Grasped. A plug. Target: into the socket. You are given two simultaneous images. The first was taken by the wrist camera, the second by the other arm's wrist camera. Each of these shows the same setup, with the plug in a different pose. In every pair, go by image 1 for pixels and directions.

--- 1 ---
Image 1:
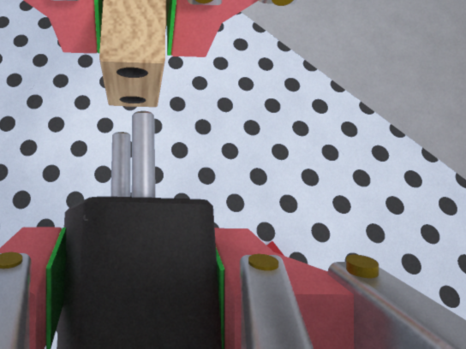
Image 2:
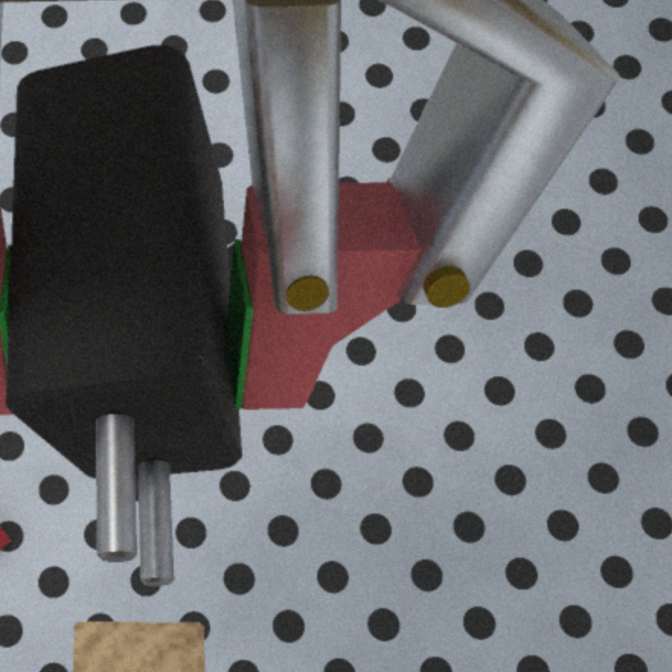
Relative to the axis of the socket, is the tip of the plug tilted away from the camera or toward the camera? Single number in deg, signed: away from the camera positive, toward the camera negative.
0
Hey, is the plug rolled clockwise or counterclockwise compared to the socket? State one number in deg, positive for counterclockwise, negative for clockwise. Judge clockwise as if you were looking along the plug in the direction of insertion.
-15
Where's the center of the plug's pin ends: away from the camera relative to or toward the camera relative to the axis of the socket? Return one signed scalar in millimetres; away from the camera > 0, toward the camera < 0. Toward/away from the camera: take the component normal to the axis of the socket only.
+2.3
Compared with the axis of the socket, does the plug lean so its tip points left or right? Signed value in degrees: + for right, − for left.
-2
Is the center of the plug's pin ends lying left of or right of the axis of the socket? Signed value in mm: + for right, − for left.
+0.1

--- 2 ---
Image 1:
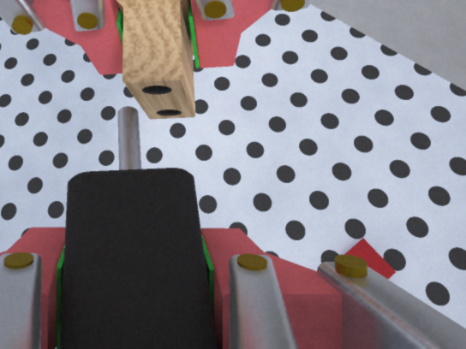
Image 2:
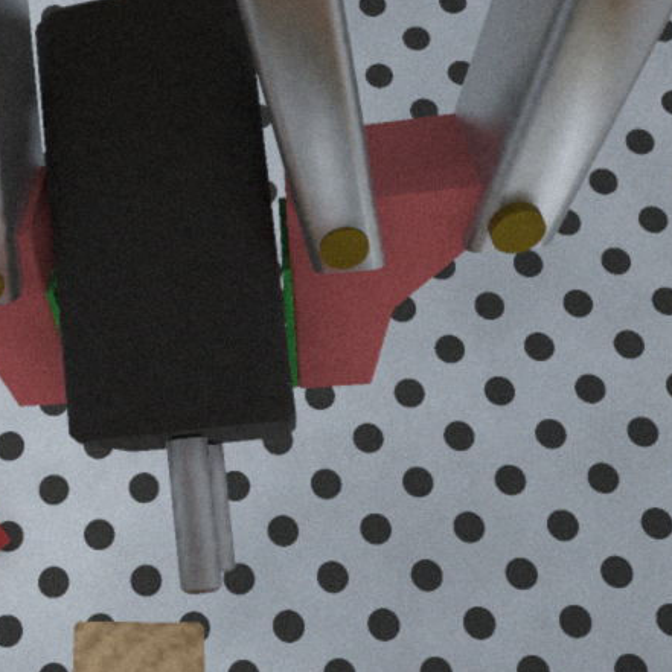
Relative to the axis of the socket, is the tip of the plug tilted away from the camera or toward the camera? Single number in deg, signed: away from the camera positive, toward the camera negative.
+15
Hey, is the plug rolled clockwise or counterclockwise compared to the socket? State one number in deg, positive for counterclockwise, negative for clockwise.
-11
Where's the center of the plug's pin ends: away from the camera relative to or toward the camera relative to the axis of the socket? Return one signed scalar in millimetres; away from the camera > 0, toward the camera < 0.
+1.8
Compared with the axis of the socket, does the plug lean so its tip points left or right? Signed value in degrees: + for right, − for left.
-3
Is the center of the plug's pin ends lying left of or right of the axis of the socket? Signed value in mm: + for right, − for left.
-8.1

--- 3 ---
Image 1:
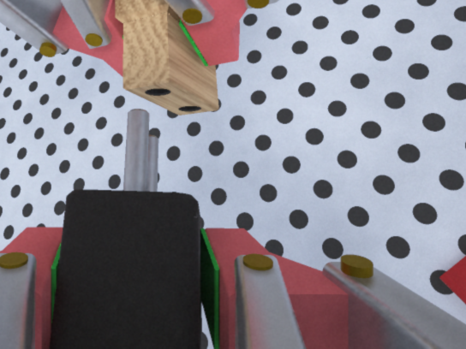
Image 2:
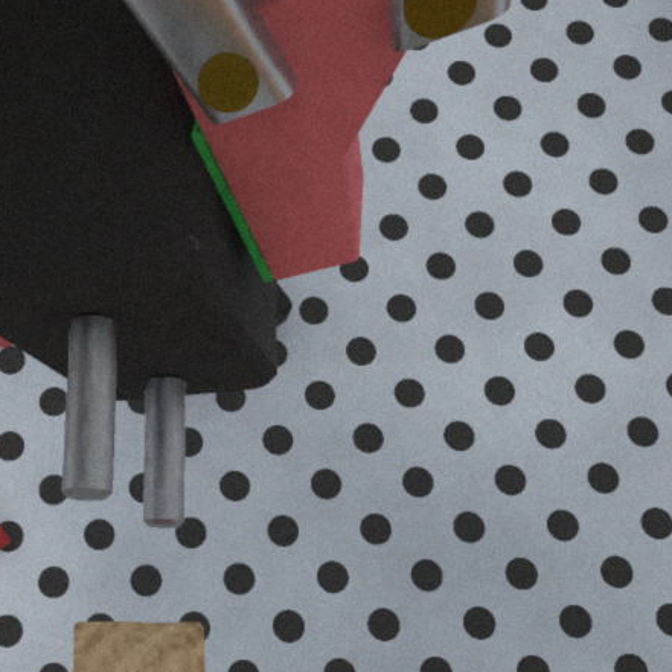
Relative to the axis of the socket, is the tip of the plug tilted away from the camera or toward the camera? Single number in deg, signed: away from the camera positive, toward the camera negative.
+4
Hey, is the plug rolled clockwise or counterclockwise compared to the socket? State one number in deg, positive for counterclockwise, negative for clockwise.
-22
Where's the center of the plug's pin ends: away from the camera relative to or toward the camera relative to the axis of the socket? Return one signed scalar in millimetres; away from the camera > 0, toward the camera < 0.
-16.8
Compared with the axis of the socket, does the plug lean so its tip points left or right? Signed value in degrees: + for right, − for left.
+3
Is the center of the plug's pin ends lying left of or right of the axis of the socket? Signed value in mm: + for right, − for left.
-7.3

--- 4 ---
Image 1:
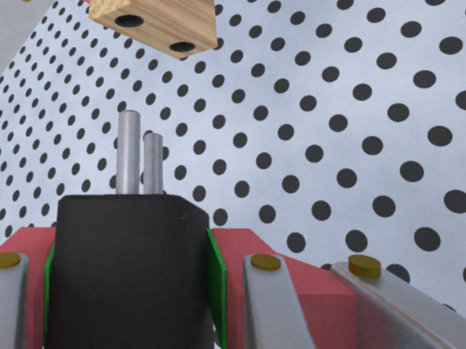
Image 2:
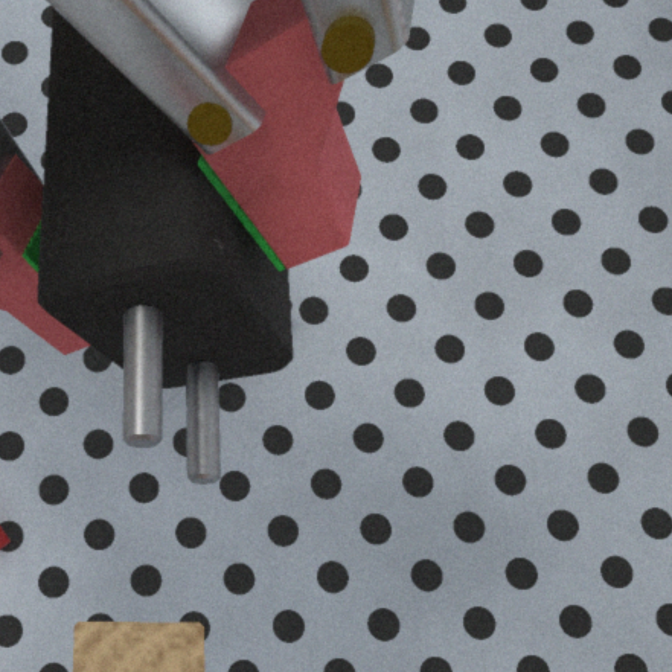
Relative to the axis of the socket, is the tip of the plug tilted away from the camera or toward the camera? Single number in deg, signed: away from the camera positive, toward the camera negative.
+1
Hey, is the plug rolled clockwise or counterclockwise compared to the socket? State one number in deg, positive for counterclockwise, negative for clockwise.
-25
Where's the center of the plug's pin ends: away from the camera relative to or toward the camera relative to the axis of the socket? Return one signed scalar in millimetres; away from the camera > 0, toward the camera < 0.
+2.5
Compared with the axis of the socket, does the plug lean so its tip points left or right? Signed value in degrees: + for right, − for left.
+1
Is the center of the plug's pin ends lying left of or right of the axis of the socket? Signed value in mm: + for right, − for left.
-3.5

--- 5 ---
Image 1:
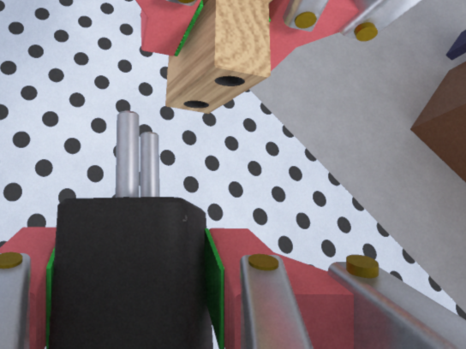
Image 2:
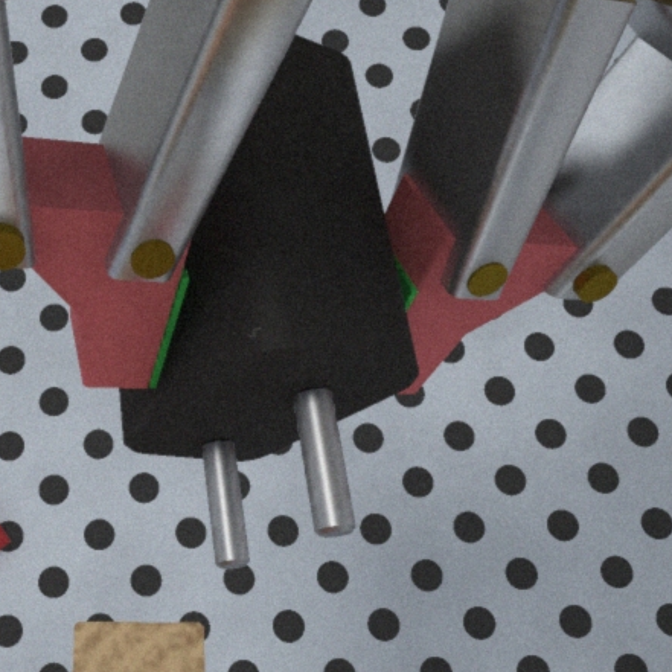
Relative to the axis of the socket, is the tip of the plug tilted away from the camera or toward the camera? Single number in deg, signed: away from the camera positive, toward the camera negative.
-1
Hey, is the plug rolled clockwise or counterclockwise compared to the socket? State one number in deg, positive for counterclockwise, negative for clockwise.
+29
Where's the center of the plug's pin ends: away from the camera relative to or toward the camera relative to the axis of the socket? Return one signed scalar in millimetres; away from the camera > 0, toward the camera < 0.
-5.2
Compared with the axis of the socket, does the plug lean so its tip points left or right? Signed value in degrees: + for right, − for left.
-5
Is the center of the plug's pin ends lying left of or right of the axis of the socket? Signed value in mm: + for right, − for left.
-15.5

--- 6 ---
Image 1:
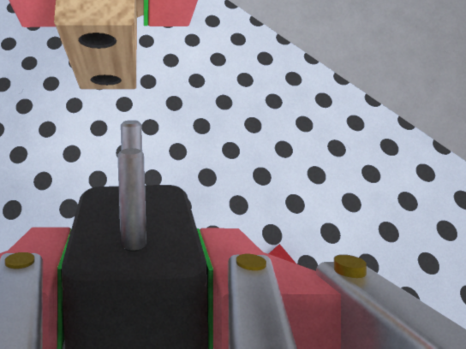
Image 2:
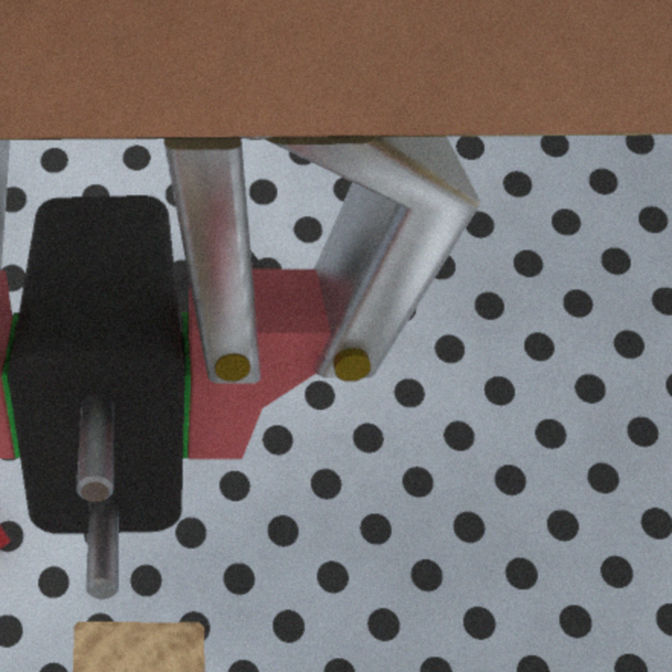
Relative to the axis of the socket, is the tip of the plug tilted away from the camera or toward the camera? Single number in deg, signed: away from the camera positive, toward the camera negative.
-29
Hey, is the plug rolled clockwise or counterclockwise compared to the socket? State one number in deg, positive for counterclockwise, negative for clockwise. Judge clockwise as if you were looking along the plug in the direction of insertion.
-1
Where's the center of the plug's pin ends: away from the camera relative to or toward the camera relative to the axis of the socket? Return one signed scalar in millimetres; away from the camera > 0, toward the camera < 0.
+6.9
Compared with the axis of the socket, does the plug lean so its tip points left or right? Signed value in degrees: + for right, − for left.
-3
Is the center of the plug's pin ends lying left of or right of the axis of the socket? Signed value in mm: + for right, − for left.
+5.6
